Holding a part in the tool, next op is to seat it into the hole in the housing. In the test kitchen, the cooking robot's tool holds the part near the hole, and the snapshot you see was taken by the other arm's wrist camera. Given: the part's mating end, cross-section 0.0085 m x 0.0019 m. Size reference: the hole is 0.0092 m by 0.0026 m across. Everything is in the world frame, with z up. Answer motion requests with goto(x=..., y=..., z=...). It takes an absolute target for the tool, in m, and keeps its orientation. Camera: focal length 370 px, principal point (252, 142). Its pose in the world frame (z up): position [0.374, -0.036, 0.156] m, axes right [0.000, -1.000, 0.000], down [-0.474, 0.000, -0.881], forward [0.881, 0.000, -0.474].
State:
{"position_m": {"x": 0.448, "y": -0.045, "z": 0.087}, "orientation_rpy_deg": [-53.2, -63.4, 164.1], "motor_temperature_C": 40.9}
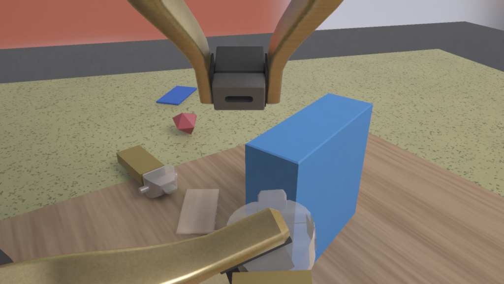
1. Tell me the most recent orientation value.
[-53.2, -63.4, 164.1]
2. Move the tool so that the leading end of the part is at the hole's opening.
goto(x=0.471, y=-0.035, z=0.107)
